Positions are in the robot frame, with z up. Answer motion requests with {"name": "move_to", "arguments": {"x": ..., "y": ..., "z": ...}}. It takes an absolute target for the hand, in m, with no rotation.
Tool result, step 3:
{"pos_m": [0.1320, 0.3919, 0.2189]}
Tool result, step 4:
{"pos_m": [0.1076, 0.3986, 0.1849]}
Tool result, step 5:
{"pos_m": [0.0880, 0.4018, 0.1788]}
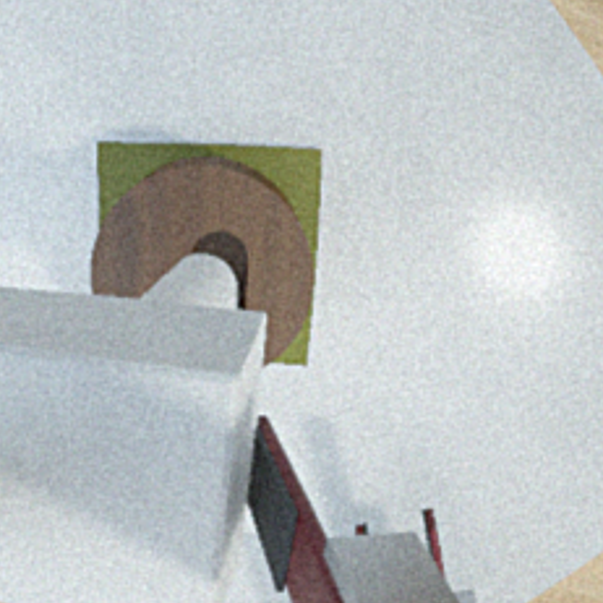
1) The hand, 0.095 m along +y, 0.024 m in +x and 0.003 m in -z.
{"name": "move_to", "arguments": {"x": 0.1120, "y": 0.4968, "z": 0.1758}}
